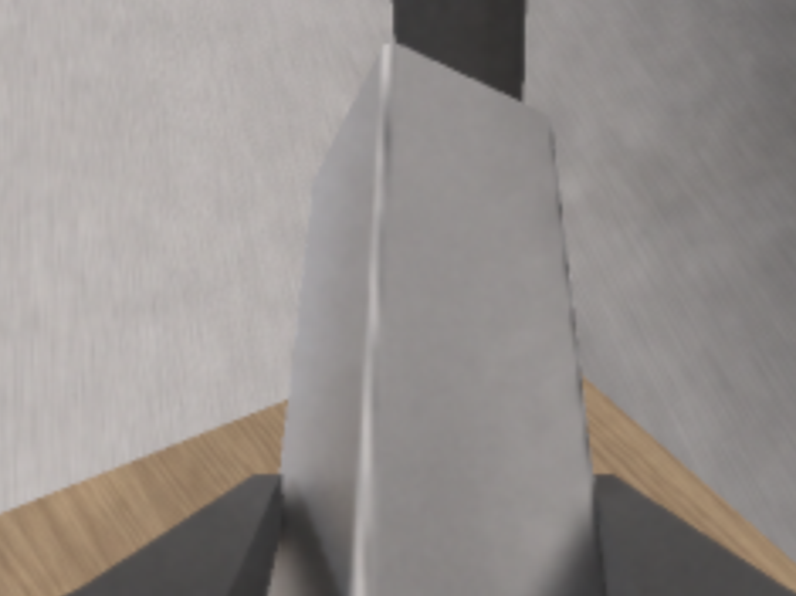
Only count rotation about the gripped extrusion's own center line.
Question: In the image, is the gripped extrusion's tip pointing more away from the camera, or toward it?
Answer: Away
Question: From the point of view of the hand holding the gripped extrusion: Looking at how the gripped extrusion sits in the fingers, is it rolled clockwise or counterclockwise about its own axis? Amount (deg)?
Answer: 27 degrees clockwise
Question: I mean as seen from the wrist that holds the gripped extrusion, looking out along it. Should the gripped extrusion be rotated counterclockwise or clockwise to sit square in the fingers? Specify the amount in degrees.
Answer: 27 degrees counterclockwise
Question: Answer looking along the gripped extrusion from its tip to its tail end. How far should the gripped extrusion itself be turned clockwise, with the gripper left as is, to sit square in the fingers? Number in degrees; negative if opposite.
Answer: 27
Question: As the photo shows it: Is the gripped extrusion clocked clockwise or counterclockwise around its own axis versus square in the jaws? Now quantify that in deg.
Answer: 27 degrees clockwise
